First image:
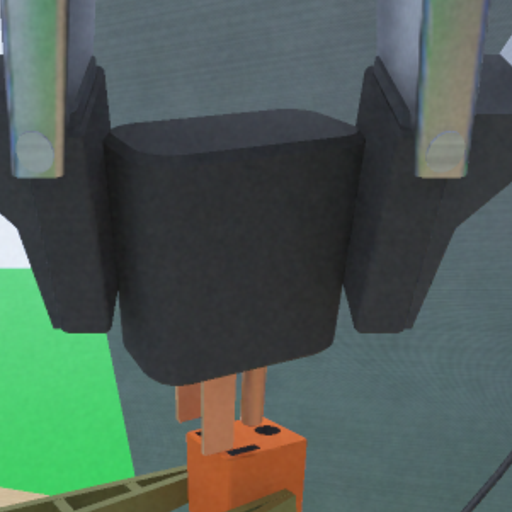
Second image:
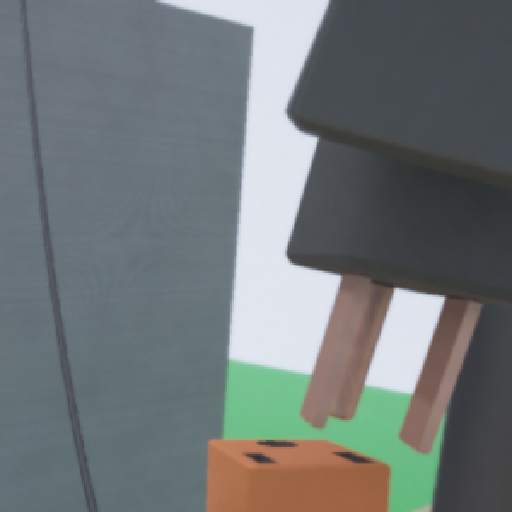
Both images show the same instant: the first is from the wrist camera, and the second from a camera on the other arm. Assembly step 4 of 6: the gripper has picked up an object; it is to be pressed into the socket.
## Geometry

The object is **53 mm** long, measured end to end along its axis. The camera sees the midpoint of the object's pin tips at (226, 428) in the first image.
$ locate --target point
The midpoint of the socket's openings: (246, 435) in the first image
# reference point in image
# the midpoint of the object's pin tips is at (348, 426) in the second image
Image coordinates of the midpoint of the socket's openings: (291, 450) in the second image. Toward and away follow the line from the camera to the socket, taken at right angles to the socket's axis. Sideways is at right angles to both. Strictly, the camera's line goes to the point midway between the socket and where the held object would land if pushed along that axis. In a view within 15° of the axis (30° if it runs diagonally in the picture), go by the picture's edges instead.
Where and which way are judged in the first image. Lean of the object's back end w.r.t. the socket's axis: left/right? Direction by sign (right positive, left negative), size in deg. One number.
1.4

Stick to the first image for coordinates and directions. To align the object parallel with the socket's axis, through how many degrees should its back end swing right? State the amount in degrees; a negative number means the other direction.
-1.4

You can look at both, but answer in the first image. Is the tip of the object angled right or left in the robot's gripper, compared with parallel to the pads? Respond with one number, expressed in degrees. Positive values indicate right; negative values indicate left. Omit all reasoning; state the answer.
-0.2

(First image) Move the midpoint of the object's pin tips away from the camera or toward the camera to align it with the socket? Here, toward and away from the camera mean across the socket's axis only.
Away

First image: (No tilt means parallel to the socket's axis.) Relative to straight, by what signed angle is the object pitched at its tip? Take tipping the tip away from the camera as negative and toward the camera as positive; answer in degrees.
-13.7°

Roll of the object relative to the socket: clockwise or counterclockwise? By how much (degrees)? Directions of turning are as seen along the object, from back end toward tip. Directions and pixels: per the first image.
Clockwise, 6.7 degrees

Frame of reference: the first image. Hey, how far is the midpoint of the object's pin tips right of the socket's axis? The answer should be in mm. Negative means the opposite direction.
-4.3
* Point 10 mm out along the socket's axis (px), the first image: (247, 391)
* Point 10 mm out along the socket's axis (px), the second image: (294, 380)
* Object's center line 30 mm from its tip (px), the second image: (423, 192)
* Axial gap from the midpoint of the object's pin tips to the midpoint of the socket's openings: 4.7 mm
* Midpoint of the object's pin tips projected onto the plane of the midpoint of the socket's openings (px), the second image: (346, 461)
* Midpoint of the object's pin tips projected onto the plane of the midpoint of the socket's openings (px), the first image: (226, 449)

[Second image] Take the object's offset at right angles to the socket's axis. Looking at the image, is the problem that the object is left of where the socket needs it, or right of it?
It's right of it.
